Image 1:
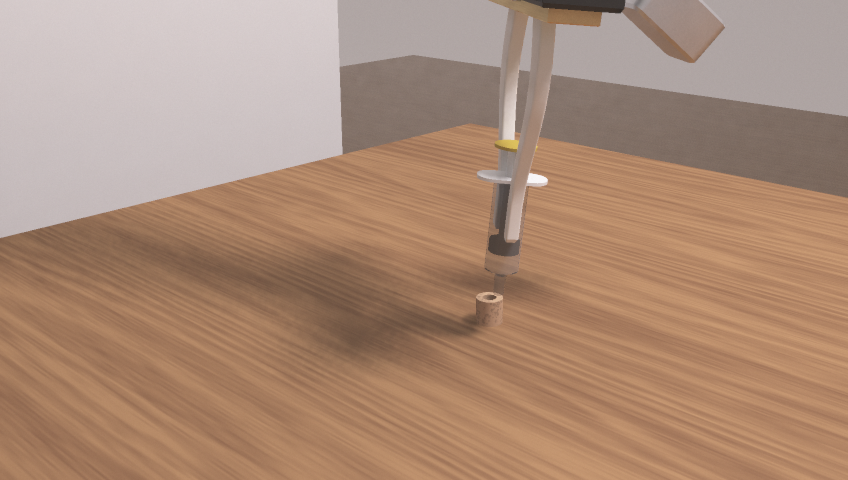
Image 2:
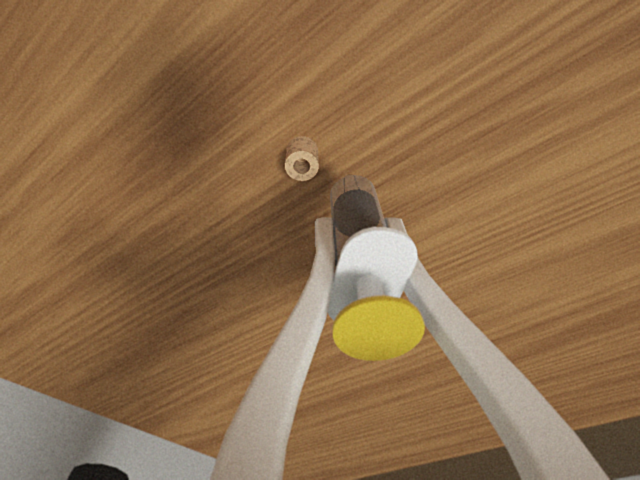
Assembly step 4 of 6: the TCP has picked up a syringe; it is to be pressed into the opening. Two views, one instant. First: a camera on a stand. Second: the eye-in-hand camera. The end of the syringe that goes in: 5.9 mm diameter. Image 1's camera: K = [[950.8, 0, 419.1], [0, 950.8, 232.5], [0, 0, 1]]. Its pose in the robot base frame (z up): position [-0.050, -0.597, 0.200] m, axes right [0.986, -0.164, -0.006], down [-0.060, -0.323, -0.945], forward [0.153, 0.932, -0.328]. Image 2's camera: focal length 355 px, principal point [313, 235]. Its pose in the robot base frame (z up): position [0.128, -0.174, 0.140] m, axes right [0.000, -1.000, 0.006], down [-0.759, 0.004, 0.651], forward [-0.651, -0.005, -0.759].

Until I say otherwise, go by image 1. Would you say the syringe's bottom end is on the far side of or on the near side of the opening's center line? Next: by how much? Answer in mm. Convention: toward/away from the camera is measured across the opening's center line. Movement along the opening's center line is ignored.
Near side, 18.1 mm
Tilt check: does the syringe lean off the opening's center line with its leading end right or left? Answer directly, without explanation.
Left
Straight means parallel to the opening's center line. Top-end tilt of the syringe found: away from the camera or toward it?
The top end is tilted 2° away from the camera.
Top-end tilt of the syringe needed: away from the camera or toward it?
The top end needs tilting 2° toward the camera.
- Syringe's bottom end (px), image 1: [498, 294]
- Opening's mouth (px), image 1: [489, 297]
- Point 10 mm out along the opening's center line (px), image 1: [489, 278]
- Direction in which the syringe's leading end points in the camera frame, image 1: [-0.09, 0.95, 0.31]
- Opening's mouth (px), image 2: [301, 166]
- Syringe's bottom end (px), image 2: [349, 179]
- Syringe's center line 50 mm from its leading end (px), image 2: [365, 263]
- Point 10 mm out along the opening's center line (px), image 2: [301, 179]
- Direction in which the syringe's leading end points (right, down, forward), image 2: [0.00, -0.58, 0.82]
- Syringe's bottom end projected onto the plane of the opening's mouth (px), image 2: [347, 167]
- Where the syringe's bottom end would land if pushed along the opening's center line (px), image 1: [497, 312]
